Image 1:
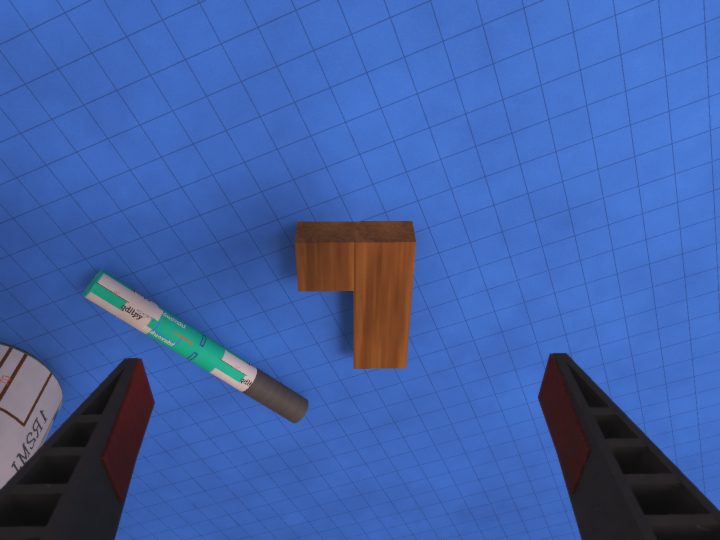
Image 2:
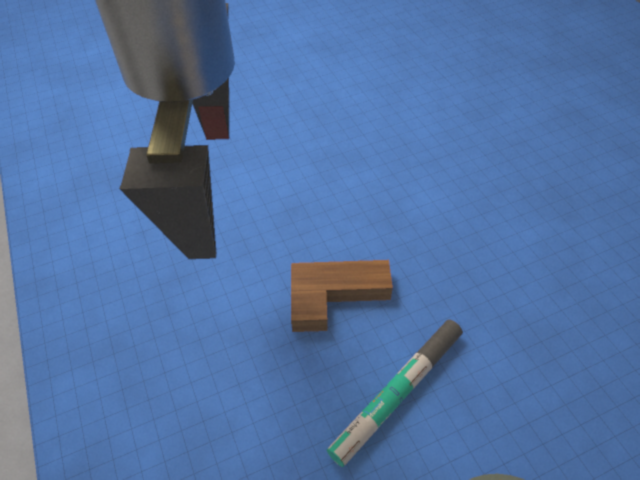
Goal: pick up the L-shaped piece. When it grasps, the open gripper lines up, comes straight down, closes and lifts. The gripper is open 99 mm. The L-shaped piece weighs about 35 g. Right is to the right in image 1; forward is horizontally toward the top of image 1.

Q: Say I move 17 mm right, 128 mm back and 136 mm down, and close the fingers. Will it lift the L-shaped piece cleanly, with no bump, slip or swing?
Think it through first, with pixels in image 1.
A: Open fingertips: [291, 355] and [467, 353]
Their height above the table: 7 mm
Way in: clear.
The fingers overlap it by 11 mm from their tips.
Width at the pads: 28 mm
Once gripped, the pads press on it head-on.
Weight: about 35 g
Center of mass: [368, 288], 47 mm horizontally from the middle of where it's gripped
The pads can hold that.
Answer: Yes

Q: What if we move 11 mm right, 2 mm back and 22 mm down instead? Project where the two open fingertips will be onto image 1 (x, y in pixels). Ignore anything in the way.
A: [210, 325] and [559, 321]

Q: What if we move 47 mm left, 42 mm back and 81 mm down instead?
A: [105, 303] and [353, 301]

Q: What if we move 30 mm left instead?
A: [25, 383] and [423, 377]

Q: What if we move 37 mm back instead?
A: [176, 470] and [519, 465]

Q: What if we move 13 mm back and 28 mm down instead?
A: [182, 340] and [510, 336]

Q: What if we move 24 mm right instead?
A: [244, 379] and [636, 374]
